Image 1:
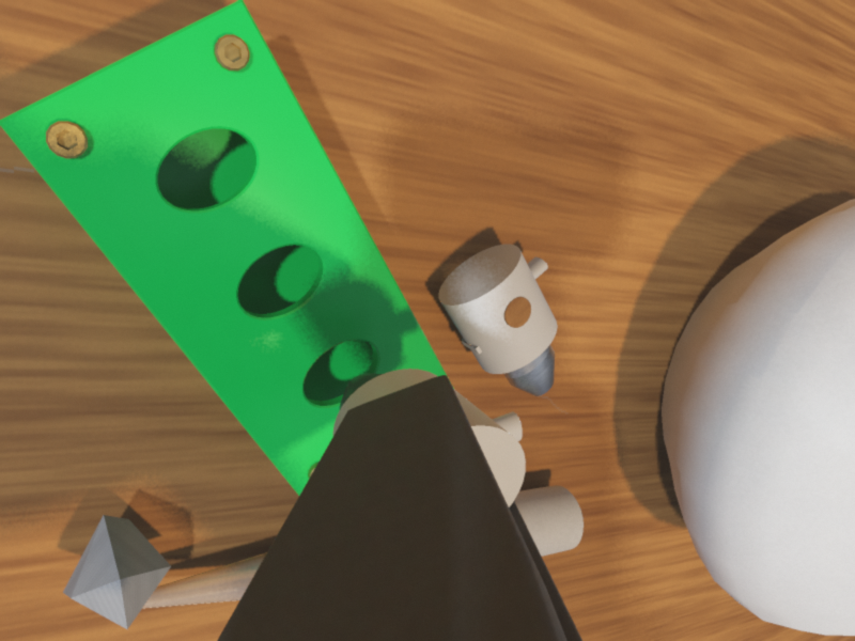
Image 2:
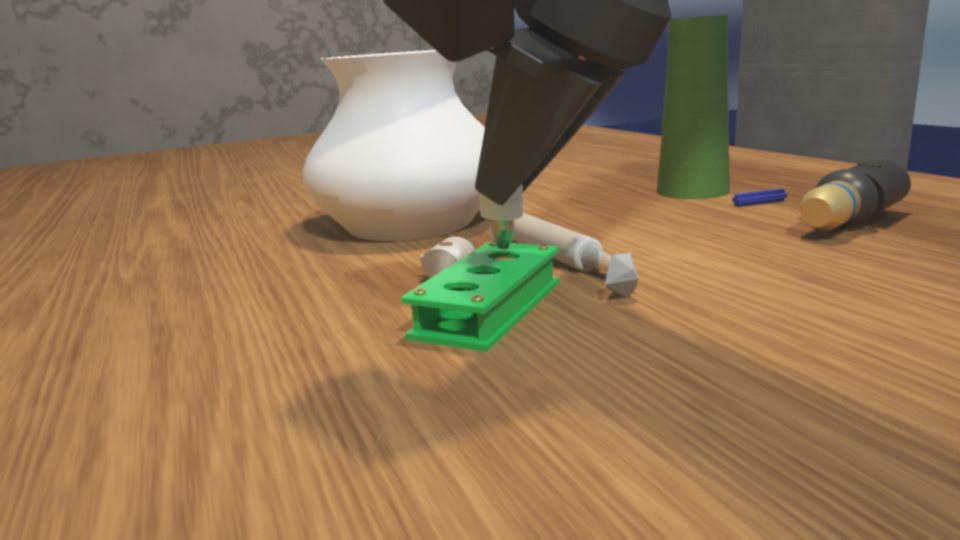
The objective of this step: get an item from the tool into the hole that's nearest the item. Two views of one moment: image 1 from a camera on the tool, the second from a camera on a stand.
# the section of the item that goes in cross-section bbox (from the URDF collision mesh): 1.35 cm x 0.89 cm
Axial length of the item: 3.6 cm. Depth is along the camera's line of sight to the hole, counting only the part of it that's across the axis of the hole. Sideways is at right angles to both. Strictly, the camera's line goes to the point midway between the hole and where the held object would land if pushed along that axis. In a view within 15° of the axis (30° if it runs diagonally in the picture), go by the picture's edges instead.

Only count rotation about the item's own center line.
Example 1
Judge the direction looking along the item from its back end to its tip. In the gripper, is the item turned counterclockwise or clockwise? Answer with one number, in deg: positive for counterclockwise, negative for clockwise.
-21
